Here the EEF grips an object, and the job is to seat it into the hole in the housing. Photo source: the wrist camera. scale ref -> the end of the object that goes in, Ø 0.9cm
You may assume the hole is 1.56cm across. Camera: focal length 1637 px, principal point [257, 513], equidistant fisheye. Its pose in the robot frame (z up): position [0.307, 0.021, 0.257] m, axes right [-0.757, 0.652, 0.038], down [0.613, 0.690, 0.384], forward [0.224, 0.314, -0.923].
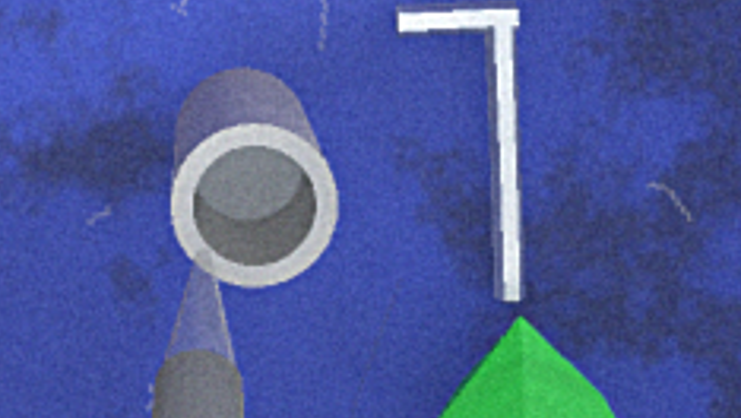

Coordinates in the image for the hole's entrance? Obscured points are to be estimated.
[254, 206]
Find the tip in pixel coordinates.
[203, 254]
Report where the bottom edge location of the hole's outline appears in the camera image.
[254, 265]
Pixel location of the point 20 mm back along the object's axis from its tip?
[200, 343]
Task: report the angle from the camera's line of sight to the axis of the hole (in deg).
12
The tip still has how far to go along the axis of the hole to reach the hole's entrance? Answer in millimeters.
Can't tell exactly when looking along the axis: about 0 to 14 mm. A side view would help.
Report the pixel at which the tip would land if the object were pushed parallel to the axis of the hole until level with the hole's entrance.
[203, 252]
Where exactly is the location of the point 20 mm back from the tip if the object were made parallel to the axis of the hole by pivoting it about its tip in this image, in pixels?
[204, 295]
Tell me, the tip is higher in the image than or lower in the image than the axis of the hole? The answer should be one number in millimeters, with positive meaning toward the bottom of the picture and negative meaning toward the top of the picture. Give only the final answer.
5.9
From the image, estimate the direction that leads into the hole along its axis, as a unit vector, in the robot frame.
[0.00, 0.00, -1.00]
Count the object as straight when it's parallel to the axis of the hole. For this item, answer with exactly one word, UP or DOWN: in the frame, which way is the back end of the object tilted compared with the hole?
DOWN
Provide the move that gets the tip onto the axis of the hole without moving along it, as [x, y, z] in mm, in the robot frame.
[-8.8, -0.2, 0.0]
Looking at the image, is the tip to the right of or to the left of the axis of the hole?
Left
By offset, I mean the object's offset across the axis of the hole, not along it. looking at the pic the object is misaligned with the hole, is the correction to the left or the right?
to the right
